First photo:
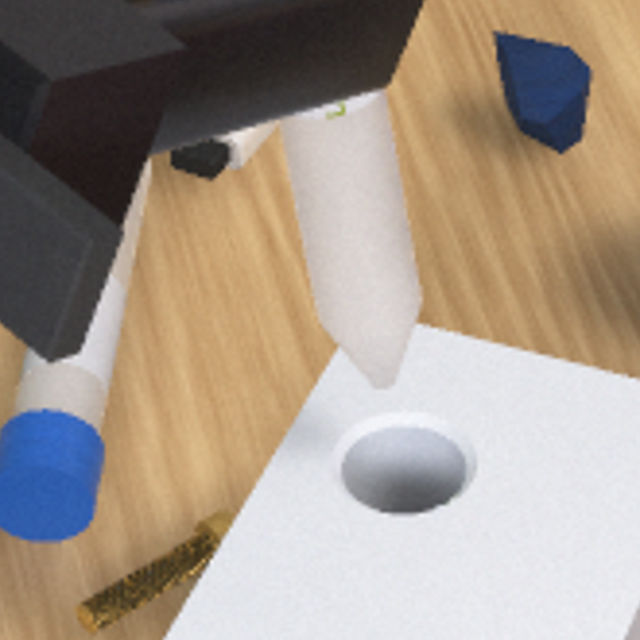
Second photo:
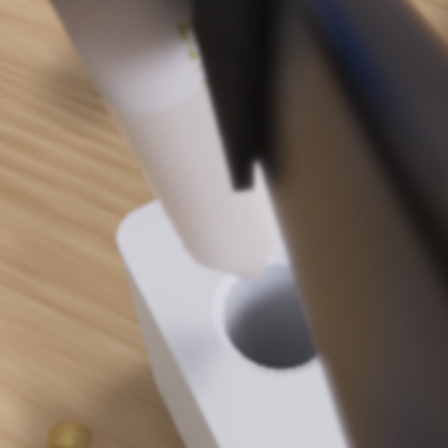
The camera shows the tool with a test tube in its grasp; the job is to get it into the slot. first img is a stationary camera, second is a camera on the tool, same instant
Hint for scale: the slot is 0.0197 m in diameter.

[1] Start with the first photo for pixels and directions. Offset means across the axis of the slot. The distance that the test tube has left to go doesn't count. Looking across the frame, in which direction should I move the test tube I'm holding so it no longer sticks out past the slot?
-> To the right.
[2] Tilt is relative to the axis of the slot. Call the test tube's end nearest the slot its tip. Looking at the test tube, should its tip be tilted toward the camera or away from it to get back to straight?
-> away
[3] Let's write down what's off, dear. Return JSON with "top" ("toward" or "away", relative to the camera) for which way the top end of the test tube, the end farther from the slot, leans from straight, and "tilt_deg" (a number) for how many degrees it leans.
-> {"top": "away", "tilt_deg": 7}
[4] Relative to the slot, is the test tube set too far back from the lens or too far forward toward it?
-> Too far back from the lens, 2.5 mm.
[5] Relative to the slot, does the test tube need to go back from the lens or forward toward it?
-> Forward toward the lens, 2.5 mm.
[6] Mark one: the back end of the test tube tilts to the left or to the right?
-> left
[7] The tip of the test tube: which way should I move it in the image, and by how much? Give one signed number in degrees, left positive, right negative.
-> 8°
